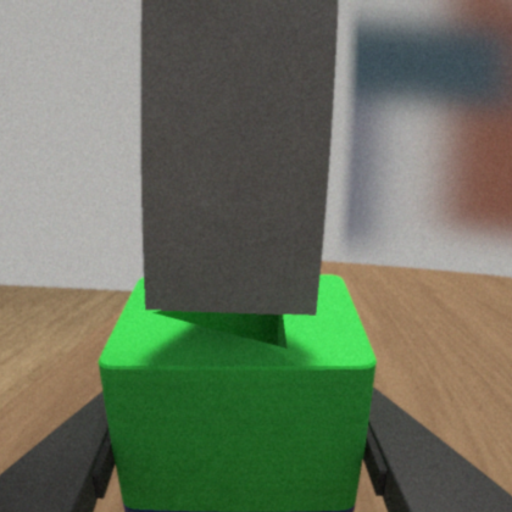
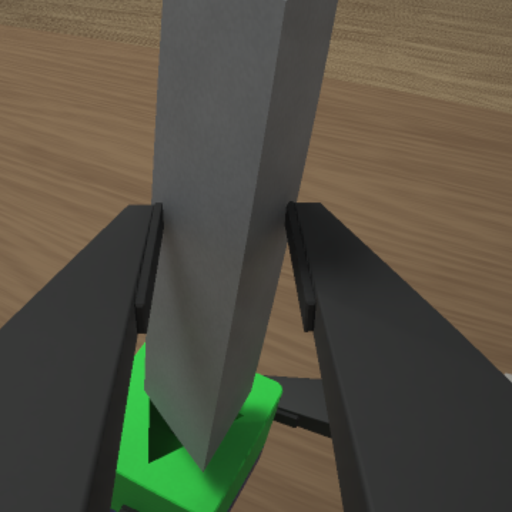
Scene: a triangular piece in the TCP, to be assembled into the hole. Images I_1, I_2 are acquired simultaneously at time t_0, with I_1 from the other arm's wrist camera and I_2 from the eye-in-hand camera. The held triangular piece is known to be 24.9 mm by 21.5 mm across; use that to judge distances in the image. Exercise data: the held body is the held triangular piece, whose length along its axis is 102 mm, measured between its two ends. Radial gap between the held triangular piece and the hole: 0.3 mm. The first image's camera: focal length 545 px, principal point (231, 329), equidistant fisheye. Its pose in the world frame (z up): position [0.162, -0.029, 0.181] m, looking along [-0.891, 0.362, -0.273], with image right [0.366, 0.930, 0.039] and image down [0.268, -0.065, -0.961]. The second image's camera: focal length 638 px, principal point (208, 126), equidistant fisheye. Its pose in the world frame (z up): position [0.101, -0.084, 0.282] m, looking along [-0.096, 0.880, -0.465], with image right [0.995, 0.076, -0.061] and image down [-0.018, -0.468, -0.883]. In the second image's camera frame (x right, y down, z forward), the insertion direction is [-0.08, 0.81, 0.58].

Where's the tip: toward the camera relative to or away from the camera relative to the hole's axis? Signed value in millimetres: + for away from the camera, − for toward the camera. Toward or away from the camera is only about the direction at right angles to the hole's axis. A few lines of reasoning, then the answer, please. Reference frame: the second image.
The second image: tip at (199, 416), hole at (180, 415)
The first image: tip at (231, 293), hole at (238, 312)
Let g be the gap along the axis, d the offset away from the second image's camera, and s the offset to the right in the second image
s ≈ 4.3 mm
In the second image it looks 0.1 mm out along the axis: 0.48 g + 0.88 d - 0.03 s = 0.1
In the first image it looks 2.9 mm out along the axis: 0.91 g + 0.15 d - 0.39 s = 2.9
Solving: g = 5.5 mm, d = -2.7 mm
=> -2.7
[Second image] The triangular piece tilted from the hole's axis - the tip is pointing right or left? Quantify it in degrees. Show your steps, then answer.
Tip at (199, 416)
50 mm back along its center line: (223, 262)
If it were straight, that would be at (220, 272)
The difference has a component of 1.9 px right
At about 5.99 px/mm, that's 1.9 / 5.99 = 0.3 mm
Its tail end leans asin(0.3 / 50) = 0° that way
=> 0 degrees
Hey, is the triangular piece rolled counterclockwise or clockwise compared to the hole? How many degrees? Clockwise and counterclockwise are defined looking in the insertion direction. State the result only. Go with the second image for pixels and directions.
counterclockwise, 31 degrees
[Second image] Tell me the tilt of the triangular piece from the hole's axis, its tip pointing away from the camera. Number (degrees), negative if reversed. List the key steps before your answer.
If it were straight, the triangular piece would be seen about 29° from end-on
It's seen about 32° from end-on
Its tail end leans 32 - 29 = 3° away from the camera, so its tip points toward the camera
=> -3
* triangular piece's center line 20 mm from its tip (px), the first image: (235, 166)
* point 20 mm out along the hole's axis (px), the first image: (236, 195)
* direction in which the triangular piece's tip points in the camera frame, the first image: [-0.03, 0.90, 0.43]
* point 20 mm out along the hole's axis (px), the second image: (185, 370)
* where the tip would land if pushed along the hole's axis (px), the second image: (197, 427)
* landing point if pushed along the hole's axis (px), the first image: (232, 325)
